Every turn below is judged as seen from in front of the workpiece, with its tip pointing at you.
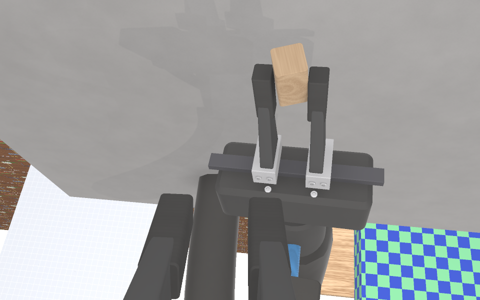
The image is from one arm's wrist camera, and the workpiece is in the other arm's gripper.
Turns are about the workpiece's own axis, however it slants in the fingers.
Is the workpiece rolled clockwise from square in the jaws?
no
